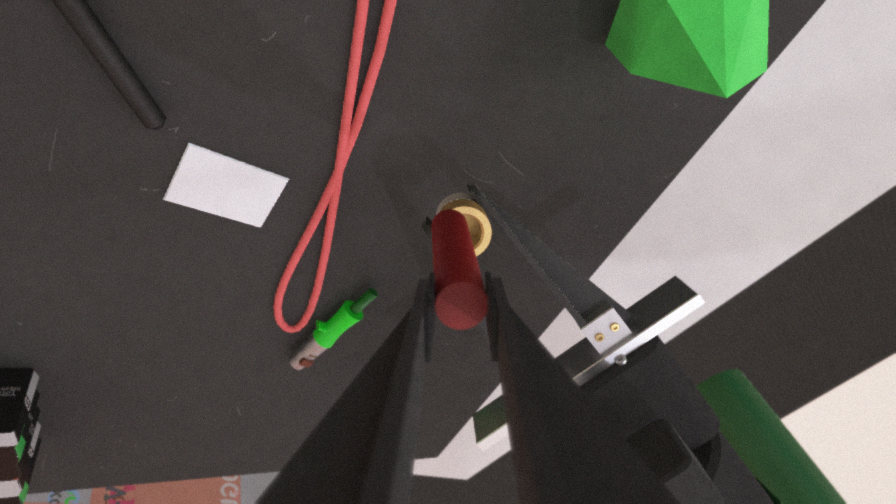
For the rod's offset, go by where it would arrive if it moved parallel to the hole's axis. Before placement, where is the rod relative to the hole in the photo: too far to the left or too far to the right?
It's too far to the left.
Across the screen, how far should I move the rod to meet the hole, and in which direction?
4.7 mm to the right
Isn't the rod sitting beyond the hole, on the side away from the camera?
No
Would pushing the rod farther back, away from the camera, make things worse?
No
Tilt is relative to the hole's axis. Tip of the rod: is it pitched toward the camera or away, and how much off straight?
Toward, 1.9°
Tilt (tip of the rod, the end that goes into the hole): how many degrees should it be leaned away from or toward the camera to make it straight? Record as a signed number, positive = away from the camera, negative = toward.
1.9°
